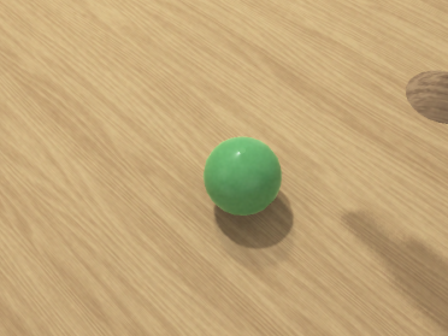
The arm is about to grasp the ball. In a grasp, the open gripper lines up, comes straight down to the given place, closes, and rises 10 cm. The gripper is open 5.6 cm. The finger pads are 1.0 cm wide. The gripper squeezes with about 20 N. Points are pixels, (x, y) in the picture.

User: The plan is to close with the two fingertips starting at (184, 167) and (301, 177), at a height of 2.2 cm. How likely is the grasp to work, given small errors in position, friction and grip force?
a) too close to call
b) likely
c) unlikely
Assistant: b
